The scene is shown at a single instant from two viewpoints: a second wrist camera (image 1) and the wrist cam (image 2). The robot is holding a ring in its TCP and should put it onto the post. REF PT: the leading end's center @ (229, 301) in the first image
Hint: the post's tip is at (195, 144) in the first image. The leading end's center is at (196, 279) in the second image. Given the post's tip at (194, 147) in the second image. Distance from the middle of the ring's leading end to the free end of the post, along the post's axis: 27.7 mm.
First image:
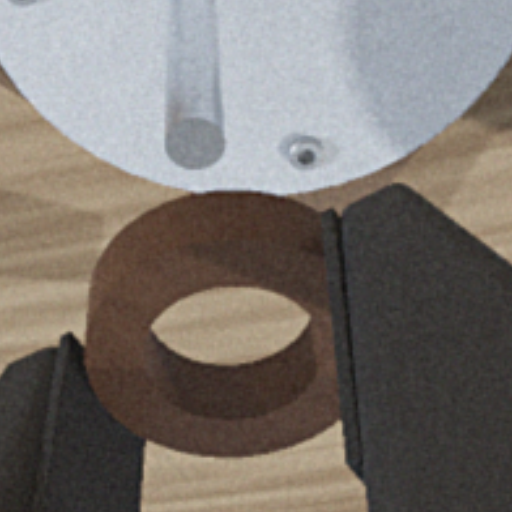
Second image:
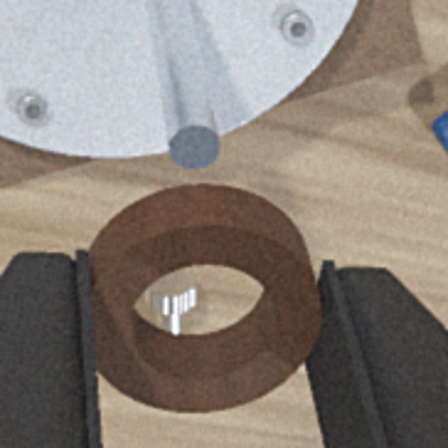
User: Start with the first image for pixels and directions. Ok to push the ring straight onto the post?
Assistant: Yes. It's lined up and straight, so push it straight on.
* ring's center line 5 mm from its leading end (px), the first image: (231, 337)
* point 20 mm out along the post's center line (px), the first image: (197, 256)
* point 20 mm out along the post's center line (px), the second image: (211, 243)
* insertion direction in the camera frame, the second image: [0.06, -0.60, 0.80]
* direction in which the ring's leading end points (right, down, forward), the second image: [0.06, -0.60, 0.80]
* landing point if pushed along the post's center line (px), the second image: (174, 140)
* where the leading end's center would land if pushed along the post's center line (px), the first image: (219, 138)
